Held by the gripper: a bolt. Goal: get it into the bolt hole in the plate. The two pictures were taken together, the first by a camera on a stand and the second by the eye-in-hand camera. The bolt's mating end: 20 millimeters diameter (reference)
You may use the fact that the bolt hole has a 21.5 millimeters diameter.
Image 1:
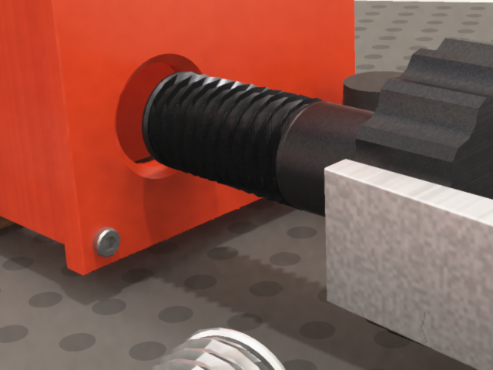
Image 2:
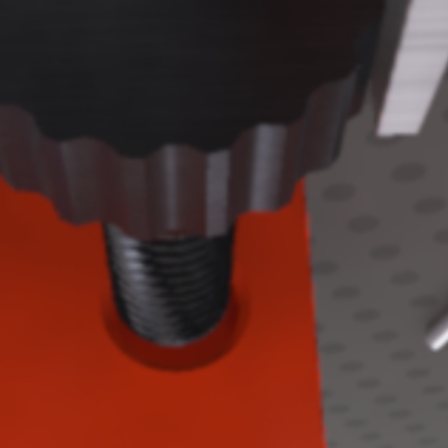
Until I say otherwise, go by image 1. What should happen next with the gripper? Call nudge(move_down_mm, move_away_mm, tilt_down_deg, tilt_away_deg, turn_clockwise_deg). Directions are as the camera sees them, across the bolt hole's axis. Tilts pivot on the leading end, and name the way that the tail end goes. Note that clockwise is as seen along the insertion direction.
nudge(0.3, -0.5, 0, 0, 0)
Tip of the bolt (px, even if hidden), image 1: [177, 118]
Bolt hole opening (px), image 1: [164, 116]
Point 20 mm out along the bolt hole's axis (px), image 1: [234, 136]
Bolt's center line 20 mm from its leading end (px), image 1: [248, 138]
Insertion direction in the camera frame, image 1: [-0.71, -0.23, 0.67]
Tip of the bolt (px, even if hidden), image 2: [172, 294]
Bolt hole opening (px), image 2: [175, 302]
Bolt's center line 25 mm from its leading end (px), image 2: [168, 217]
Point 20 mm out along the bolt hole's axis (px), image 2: [174, 244]
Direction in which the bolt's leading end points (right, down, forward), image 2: [0.00, 0.34, 0.94]
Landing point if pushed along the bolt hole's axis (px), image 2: [172, 303]
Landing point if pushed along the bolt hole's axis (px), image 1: [166, 115]
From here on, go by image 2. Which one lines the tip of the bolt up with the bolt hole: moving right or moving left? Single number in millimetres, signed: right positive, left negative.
1
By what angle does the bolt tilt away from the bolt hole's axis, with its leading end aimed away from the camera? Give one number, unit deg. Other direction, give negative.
0
